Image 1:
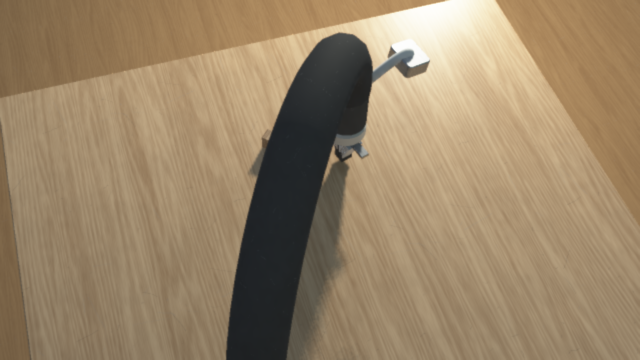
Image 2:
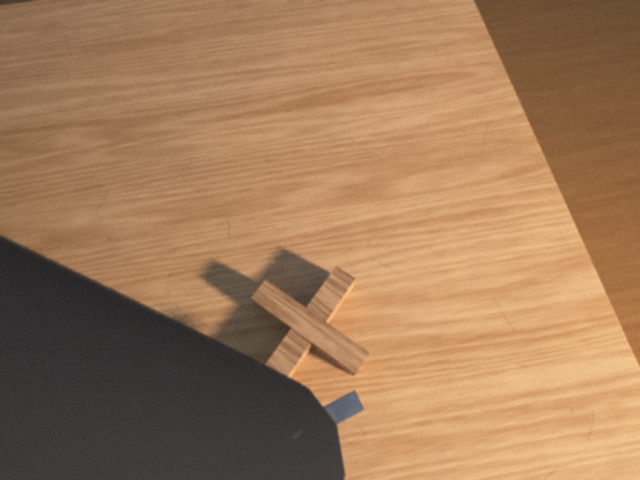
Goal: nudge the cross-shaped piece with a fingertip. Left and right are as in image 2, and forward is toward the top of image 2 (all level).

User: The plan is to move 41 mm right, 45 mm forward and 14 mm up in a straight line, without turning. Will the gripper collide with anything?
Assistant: Yes
